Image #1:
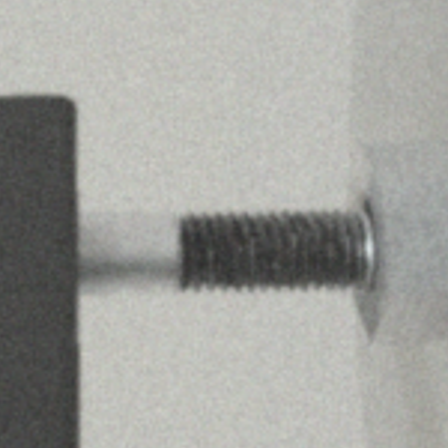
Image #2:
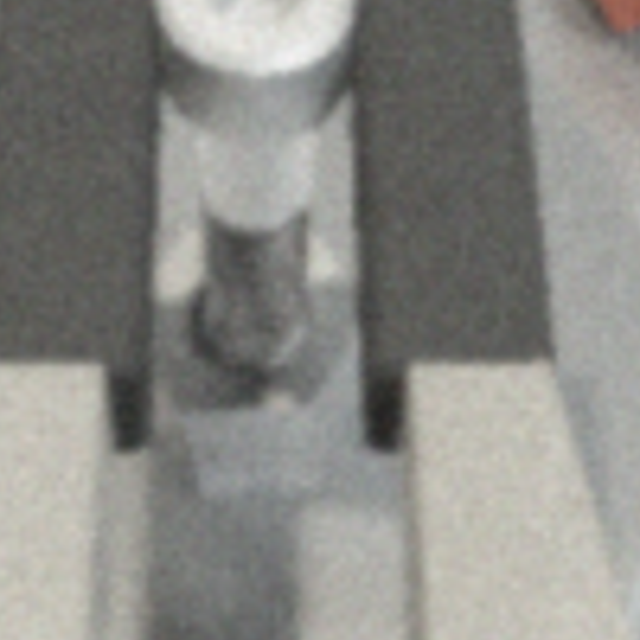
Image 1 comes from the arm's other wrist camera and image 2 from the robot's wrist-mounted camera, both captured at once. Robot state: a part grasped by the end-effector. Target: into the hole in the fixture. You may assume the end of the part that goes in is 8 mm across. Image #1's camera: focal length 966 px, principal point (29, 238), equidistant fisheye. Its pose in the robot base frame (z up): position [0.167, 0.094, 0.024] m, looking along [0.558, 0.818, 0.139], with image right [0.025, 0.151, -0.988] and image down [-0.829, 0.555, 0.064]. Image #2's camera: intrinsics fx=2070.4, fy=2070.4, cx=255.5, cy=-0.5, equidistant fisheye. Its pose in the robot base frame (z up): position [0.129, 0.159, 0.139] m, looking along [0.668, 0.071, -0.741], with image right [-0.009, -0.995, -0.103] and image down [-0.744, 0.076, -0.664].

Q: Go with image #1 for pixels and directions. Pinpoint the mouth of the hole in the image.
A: (365, 244)
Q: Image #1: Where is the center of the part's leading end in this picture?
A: (363, 250)
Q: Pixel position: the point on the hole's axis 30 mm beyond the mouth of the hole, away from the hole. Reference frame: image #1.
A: (58, 264)
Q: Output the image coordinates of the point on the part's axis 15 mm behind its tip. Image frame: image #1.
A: (209, 252)
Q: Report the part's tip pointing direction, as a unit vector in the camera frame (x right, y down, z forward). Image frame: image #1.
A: [1.00, -0.01, -0.05]
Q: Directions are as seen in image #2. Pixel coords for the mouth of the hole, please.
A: (245, 316)
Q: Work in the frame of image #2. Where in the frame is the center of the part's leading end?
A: (255, 324)
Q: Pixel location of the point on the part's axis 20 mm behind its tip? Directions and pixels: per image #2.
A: (255, 170)
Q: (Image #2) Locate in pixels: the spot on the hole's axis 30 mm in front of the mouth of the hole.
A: (196, 71)
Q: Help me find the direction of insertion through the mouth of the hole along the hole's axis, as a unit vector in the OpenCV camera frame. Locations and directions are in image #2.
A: [0.10, 0.66, 0.74]
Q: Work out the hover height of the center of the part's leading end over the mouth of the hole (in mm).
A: 0.5
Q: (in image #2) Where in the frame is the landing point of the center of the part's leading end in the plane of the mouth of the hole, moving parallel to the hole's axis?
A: (256, 328)
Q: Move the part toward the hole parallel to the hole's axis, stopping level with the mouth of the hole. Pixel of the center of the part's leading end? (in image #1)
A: (368, 249)
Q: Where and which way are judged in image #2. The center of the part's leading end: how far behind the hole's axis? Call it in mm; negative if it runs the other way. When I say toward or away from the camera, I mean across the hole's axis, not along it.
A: -1.3
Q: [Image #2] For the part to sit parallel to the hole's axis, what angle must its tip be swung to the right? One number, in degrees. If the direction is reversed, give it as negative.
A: 6
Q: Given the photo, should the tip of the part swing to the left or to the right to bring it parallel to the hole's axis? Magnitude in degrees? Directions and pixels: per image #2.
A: 6 degrees right
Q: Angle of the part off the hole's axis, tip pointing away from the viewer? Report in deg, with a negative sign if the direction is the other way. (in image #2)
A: 1
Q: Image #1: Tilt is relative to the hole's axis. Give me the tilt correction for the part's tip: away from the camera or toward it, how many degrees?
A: Toward the camera, 5°
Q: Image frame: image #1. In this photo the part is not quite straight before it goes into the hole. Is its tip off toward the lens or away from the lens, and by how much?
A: Away from the lens, 5°
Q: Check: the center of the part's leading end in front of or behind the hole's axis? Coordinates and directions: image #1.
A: in front
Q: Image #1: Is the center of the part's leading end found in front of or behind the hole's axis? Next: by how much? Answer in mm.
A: 1.4 mm in front
